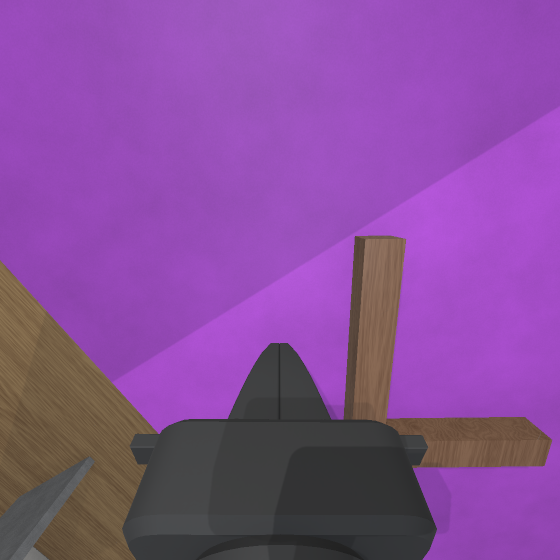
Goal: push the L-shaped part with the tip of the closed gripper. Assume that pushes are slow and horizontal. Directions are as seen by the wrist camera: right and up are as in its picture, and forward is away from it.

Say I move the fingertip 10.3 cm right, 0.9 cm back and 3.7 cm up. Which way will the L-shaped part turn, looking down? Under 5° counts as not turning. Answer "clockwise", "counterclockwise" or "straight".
clockwise
